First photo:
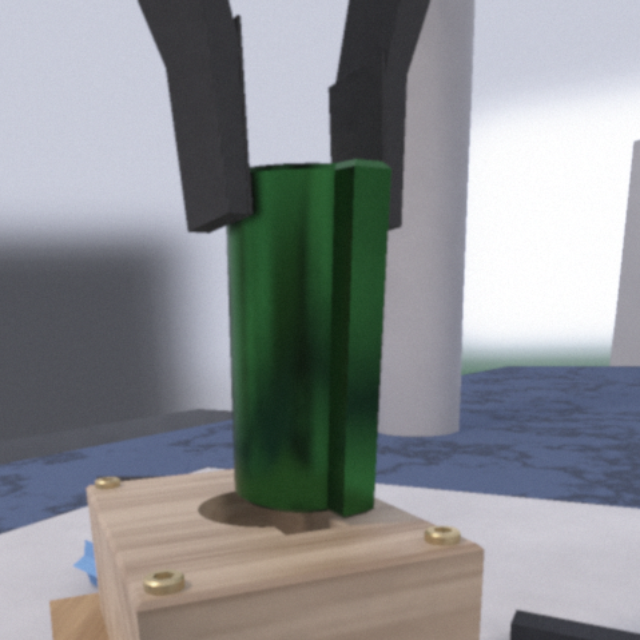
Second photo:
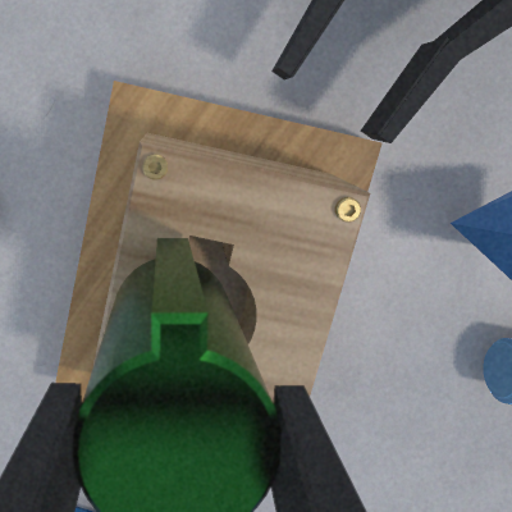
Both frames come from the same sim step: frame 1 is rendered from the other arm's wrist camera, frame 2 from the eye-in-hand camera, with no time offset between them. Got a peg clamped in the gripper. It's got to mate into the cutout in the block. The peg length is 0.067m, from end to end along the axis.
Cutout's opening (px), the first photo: x=274, y=504
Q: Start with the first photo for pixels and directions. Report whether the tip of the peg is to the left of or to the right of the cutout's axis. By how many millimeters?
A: Right, 6.6 mm
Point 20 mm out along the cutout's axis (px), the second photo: x=195, y=350
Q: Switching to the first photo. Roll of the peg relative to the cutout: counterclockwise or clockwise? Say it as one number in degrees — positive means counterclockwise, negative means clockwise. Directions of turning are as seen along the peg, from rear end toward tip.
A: 12
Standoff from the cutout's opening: 2.9 mm
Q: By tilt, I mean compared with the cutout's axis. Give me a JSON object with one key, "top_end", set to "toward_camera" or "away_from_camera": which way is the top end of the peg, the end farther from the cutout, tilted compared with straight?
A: {"top_end": "toward_camera"}
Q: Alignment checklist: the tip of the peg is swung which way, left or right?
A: left
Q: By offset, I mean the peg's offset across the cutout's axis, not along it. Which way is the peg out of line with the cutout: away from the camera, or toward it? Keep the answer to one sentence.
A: It is out of line away from the camera.
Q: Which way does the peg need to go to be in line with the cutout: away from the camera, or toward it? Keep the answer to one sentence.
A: It needs to go toward the camera.
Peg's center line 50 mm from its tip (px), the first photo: x=303, y=264
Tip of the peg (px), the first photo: x=302, y=490
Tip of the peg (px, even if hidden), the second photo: x=171, y=312
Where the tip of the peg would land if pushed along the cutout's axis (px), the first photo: x=302, y=502
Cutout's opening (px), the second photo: x=193, y=317
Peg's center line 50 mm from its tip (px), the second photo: x=175, y=398
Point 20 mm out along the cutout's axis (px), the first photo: x=271, y=420
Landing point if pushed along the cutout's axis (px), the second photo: x=171, y=308
